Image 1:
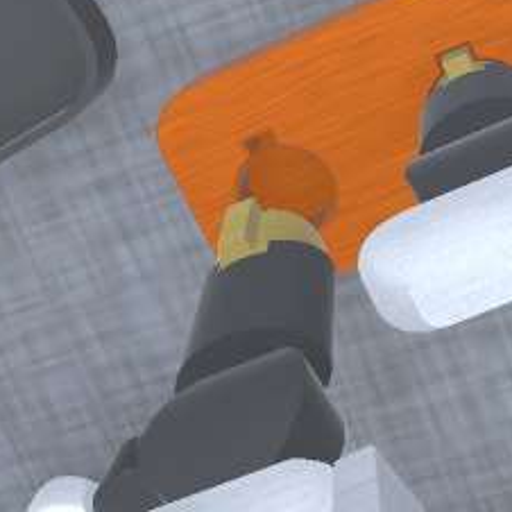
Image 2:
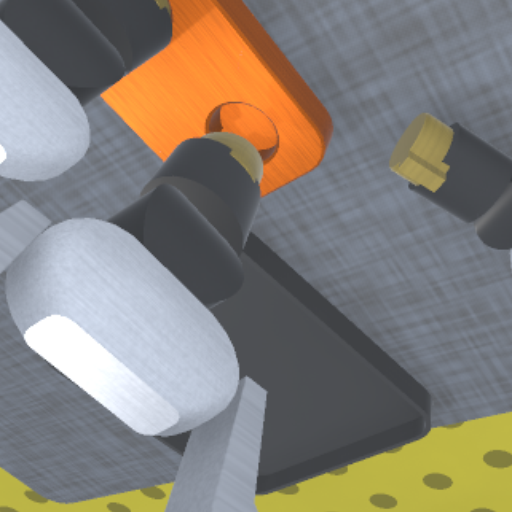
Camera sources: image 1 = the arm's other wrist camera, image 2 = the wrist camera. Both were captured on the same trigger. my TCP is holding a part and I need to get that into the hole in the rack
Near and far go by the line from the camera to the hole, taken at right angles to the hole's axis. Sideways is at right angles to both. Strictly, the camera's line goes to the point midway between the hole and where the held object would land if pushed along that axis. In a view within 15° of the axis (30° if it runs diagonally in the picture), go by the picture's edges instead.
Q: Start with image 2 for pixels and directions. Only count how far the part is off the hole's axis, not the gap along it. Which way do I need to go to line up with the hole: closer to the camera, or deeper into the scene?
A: Deeper into the scene.

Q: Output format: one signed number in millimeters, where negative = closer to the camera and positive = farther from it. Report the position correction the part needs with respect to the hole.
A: 3.0

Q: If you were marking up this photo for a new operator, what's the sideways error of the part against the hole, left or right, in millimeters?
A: Right, 1.1 mm

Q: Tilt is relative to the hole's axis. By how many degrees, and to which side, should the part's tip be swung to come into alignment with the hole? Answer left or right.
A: 3 degrees, right

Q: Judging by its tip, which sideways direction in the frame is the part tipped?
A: Left

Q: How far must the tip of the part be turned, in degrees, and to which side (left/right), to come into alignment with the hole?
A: 3 degrees, right

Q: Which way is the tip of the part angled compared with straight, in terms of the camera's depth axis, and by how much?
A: Away from the camera, 10°

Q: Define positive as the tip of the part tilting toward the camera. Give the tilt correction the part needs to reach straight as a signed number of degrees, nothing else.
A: 10

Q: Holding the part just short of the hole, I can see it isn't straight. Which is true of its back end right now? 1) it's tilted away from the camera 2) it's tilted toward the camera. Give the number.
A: 2
